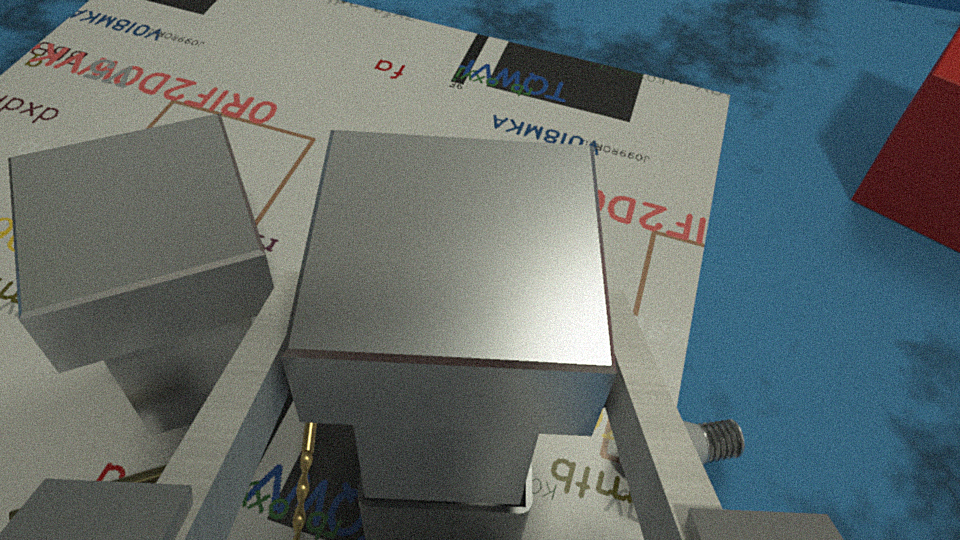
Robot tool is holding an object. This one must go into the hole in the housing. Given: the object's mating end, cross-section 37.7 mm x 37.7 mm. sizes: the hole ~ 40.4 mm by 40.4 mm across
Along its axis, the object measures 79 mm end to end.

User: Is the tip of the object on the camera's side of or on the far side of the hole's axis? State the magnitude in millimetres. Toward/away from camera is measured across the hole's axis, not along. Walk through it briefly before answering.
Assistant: Tip at (446, 432), hole at (449, 428)
Gap along the axis ≈ 2.4 mm
Pushed straight in, it lands at (446, 436)
Its miss has a component of 7.4 px towards the camera
Scale that way ≈ 3.5 px/mm
Offset = 7.4 / 3.5 = 2.1 mm
Final answer: Camera's side, 2.1 mm
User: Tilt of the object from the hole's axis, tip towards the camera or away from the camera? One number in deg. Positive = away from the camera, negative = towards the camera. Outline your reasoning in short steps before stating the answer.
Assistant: If it were straight, the object would be seen about 26° from end-on
It's seen about 26° from end-on
Its rear end leans 26 - 26 = 0°
Final answer: 0
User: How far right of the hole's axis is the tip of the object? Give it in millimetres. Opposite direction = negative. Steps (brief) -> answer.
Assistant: Tip at (446, 432), hole at (449, 428)
Gap along the axis ≈ 2.4 mm
Pushed straight in, it lands at (446, 436)
Its miss has a component of 2.3 px left
Scale that way ≈ 3.8 px/mm
Offset = 2.3 / 3.8 = 0.6 mm
Final answer: -0.6
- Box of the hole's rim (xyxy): [363, 359, 526, 507]
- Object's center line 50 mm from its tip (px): (452, 324)
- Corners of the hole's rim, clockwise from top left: (380, 359), (524, 366), (526, 507), (363, 499)
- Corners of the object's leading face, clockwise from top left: (385, 369), (513, 376), (514, 501), (370, 494)
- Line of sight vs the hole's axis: 26°
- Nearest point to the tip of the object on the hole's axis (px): (449, 424)
